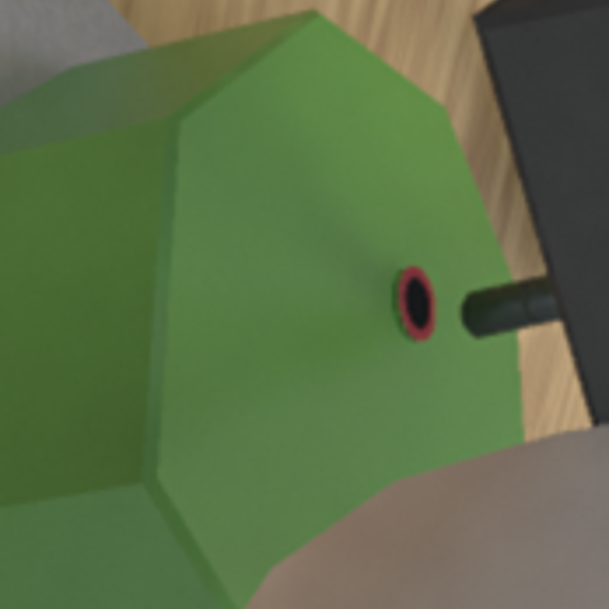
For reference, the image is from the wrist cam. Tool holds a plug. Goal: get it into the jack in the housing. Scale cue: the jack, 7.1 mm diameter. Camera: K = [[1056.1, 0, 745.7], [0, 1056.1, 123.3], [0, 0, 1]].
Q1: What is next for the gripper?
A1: Tilt the plug's tail end 2° away from the viewer, pivoting on its tip. Shift the plug 3 mm toward the top of the picture and 2 mm toward the viewer. Then slide it straight in.
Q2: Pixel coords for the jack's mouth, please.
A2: (417, 303)
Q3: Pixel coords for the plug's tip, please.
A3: (468, 316)
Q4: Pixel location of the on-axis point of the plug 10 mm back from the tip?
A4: (538, 300)
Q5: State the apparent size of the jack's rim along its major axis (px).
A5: 54 px
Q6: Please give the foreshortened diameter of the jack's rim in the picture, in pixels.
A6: 26 px
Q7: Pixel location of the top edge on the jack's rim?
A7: (413, 276)
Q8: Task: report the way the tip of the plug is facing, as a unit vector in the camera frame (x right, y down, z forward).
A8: [-0.96, 0.24, 0.18]
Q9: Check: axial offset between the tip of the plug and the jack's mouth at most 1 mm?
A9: No
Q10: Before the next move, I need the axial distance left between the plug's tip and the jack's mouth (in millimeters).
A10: 6 mm
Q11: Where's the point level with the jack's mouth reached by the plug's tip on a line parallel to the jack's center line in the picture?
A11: (427, 324)
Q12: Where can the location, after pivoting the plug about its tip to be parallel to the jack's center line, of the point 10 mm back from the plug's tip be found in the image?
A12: (540, 302)
